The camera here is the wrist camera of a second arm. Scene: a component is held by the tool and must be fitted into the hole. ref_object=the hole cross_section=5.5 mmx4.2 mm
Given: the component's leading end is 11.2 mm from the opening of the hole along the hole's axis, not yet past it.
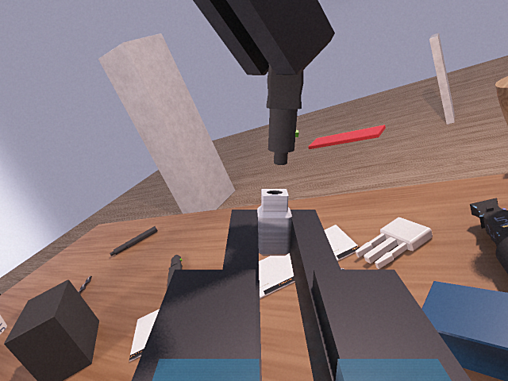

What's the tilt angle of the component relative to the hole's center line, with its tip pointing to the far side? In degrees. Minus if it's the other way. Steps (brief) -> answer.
If it were straight, the component would be seen about 76° from end-on
It's seen about 68° from end-on
Its rear end leans 76 - 68 = 8° to the near side, so its tip points to the far side
Final answer: +8

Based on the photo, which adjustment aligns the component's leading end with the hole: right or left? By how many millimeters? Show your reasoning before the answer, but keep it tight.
Tip at [280, 163], hole at [274, 192]
Gap along the axis ≈ 11.2 mm
Pushed straight in, it lands at [279, 193]
Its miss has a component of 5.0 px right
Scale that way ≈ 2.76 px/mm
Offset = 5.0 / 2.76 = 1.8 mm
Final answer: 1.8 mm left

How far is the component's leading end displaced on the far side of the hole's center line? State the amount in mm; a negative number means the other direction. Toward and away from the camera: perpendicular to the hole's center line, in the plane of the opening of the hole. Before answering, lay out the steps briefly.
Tip at [280, 163], hole at [274, 192]
Gap along the axis ≈ 11.2 mm
Pushed straight in, it lands at [279, 193]
Its miss has a component of 1.2 px to the near side
Scale that way ≈ 0.88 px/mm
Offset = 1.2 / 0.88 = 1.4 mm
Final answer: -1.4

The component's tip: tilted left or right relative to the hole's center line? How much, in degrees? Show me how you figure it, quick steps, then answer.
Tip at [280, 163]
20 mm back along its center line: [283, 106]
If it were straight, that would be at [281, 104]
The difference has a component of 1.8 px right
At about 3.06 px/mm, that's 1.8 / 3.06 = 0.6 mm
Its rear end leans asin(0.6 / 20) = 2° that way, so its tip points left
Final answer: 2 degrees left

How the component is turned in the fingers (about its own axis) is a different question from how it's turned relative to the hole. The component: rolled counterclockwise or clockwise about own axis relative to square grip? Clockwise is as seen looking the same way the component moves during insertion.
Clockwise

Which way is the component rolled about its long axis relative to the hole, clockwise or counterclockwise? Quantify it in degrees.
Can't tell exactly from this view: somewhere between 8 degrees clockwise and 26 degrees counterclockwise. A closer look or another angle would help.

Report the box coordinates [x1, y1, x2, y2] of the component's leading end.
[273, 161, 287, 165]

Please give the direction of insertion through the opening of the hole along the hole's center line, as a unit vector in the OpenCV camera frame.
[0.00, 0.95, 0.31]

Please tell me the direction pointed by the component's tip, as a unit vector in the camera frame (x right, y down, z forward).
[-0.02, 0.89, 0.45]

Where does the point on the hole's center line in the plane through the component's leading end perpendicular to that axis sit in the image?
[275, 162]

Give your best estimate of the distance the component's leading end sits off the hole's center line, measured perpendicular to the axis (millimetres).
2.3

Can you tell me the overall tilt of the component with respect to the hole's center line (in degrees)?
9
